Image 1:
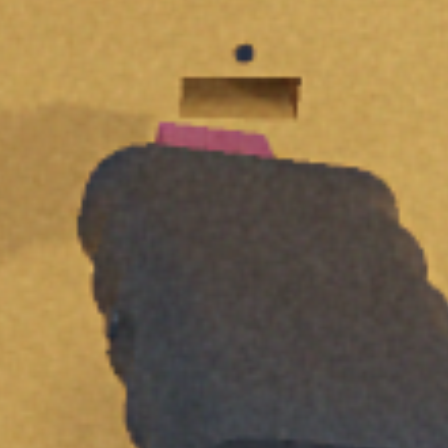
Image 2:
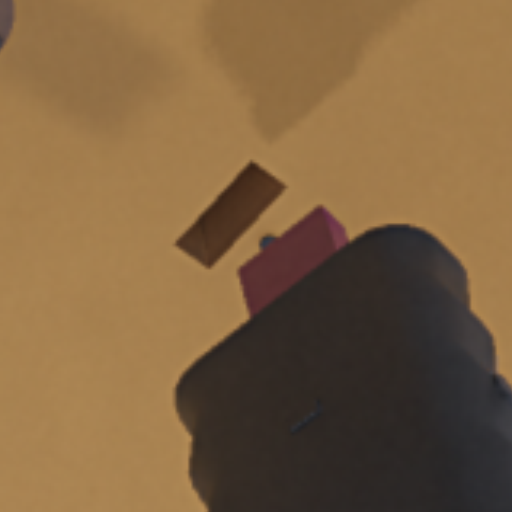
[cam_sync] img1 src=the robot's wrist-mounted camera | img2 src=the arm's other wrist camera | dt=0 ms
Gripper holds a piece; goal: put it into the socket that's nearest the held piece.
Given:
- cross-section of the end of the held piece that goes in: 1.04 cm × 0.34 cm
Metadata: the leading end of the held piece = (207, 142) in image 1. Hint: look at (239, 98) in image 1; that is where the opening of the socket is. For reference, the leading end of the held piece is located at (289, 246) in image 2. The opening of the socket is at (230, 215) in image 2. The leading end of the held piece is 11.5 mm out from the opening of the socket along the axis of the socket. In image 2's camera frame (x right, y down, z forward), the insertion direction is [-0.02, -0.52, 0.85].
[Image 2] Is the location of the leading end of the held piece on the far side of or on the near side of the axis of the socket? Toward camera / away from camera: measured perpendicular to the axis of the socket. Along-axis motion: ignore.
near side
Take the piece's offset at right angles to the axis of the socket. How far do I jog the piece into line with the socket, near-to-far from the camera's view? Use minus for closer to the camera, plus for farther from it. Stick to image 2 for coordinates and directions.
+1.4 mm
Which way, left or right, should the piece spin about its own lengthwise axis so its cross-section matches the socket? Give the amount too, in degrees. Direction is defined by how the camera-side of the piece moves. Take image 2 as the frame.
left, 8°
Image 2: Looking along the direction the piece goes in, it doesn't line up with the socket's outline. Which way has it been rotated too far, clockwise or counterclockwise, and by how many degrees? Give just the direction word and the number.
clockwise 8
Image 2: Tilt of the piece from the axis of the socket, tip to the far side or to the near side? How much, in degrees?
near side, 5°
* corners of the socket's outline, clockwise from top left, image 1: (182, 76), (301, 77), (296, 119), (178, 118)
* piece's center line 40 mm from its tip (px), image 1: (291, 362)
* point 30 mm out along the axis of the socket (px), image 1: (284, 267)
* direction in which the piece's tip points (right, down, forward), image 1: [-0.06, -0.45, 0.89]
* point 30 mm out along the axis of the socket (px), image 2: (265, 371)
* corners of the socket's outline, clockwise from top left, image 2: (251, 159), (288, 186), (209, 270), (173, 244)
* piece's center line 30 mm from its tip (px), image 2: (347, 439)
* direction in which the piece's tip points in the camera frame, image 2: [-0.06, -0.59, 0.80]
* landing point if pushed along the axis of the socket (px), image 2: (275, 191)
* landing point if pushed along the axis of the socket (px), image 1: (193, 82)
